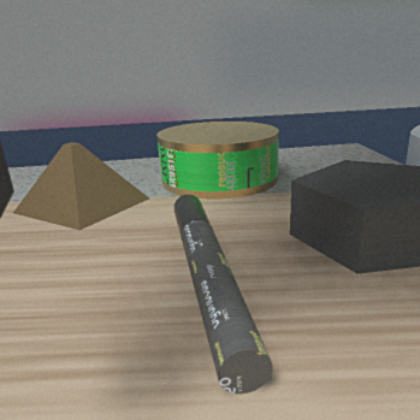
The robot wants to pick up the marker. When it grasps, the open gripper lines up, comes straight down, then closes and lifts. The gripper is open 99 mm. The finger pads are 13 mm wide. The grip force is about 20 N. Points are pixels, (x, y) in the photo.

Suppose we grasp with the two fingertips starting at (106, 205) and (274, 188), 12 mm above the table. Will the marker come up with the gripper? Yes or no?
No
